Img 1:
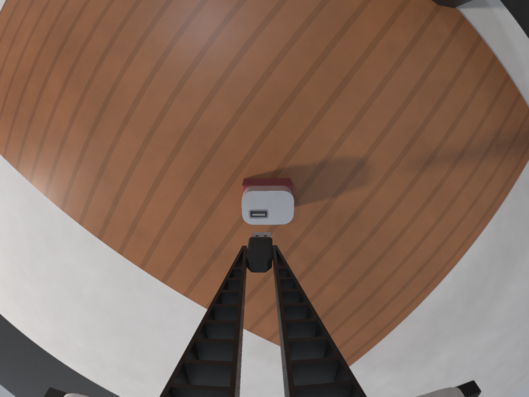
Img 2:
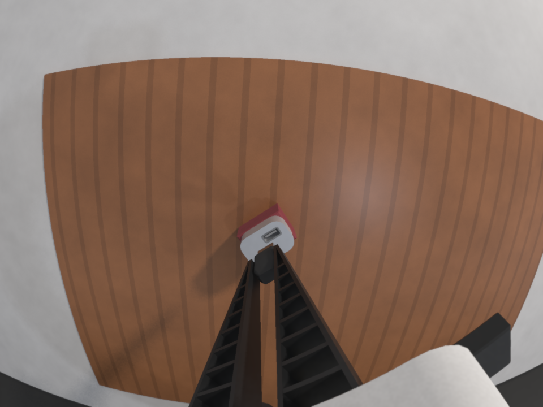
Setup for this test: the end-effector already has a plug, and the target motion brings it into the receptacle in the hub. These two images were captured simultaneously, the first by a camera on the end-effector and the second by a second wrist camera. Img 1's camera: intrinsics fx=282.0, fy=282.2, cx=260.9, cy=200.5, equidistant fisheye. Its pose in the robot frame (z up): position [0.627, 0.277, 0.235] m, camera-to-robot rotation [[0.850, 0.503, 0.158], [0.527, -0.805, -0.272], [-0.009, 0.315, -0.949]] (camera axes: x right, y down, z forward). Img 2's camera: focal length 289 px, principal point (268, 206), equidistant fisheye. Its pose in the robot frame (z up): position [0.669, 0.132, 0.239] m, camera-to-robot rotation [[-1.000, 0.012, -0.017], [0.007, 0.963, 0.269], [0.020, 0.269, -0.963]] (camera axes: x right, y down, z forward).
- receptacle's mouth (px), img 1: (258, 214)
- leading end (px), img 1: (261, 234)
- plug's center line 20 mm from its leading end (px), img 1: (260, 250)
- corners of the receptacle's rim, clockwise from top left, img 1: (250, 210), (267, 210), (267, 217), (250, 217)
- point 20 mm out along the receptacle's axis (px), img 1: (258, 224)
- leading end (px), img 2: (266, 249)
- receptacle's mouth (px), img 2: (271, 235)
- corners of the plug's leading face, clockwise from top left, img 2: (257, 251), (272, 241), (276, 247), (261, 256)
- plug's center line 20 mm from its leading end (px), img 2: (267, 261)
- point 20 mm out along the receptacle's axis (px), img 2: (272, 245)
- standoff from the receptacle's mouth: 29.4 mm
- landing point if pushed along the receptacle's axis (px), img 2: (266, 233)
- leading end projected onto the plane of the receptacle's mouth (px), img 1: (261, 218)
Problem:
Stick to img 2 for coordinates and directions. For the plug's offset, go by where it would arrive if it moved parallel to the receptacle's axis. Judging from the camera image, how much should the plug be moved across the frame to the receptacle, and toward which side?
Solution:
3.8 mm toward the right
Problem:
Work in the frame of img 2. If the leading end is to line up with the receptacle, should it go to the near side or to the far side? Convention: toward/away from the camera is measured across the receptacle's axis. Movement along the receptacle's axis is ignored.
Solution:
far side
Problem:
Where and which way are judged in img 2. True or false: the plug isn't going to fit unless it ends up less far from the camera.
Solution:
False
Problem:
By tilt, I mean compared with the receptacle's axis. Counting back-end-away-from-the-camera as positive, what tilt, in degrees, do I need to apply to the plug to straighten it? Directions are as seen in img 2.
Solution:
3 degrees
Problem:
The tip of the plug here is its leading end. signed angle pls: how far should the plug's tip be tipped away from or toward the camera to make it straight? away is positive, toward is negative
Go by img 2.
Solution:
-3°
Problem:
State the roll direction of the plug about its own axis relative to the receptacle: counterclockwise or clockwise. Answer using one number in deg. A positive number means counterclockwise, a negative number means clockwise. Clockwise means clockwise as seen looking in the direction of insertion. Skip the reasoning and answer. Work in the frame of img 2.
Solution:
0
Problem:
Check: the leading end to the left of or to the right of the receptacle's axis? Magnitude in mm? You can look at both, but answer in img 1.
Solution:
right, 2.6 mm
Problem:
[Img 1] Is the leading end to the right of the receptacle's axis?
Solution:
yes
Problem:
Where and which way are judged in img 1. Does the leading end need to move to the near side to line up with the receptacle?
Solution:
yes
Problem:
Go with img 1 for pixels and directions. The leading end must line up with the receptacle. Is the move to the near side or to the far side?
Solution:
near side
